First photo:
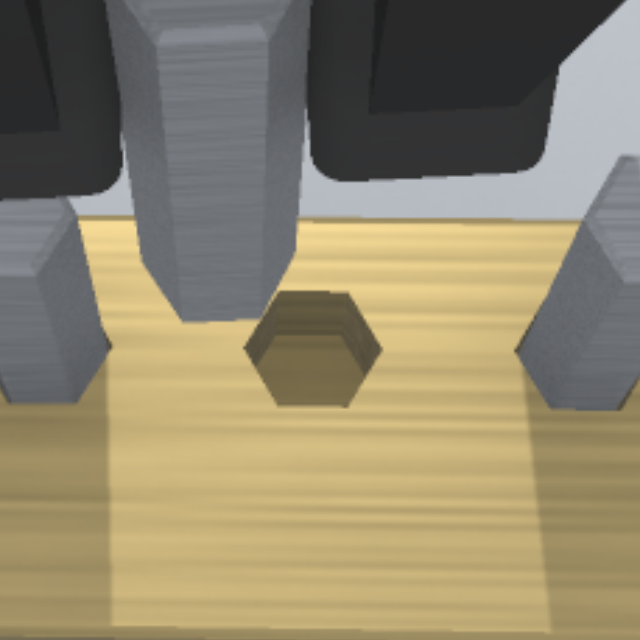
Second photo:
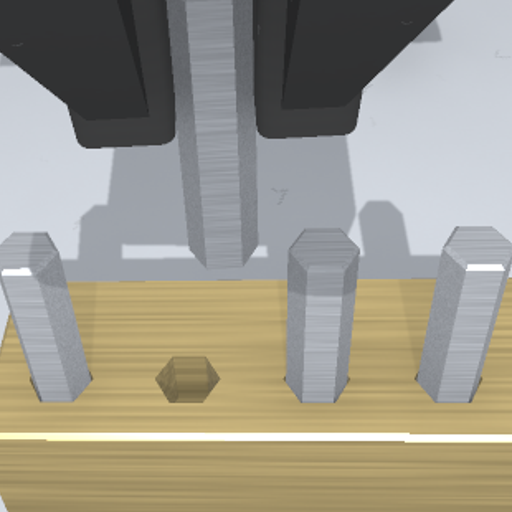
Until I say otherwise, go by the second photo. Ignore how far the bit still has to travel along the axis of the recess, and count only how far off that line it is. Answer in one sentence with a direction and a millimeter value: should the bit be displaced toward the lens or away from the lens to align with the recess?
It should be displaced 1.3 mm toward the lens.
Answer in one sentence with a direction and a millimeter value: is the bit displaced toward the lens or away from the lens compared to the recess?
It is displaced 1.3 mm away from the lens.
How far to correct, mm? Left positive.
6.2 mm
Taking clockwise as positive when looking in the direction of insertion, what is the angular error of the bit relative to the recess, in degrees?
-4°
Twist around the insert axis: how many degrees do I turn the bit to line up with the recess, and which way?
4°, clockwise
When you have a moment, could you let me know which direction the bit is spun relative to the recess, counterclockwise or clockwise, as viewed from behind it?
Counterclockwise
